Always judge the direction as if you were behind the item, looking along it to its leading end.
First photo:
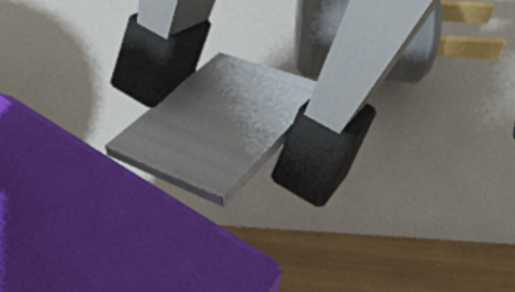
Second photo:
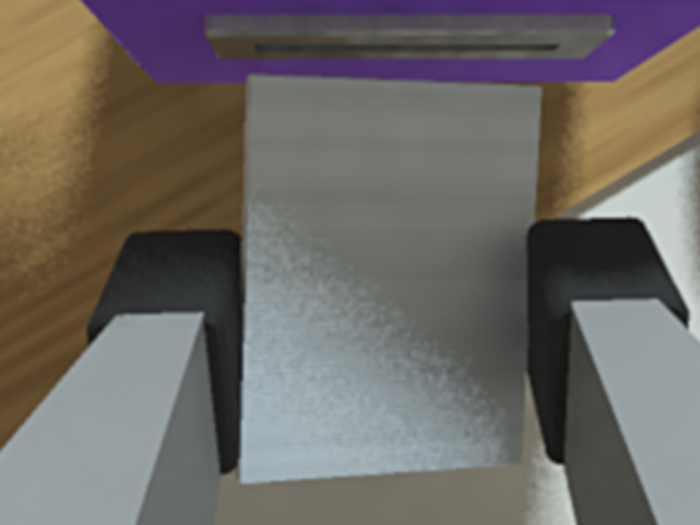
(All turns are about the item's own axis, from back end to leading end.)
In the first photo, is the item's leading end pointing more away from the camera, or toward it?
Toward
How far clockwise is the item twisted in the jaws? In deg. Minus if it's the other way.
17
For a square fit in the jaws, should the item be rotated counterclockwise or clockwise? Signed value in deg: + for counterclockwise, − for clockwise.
17
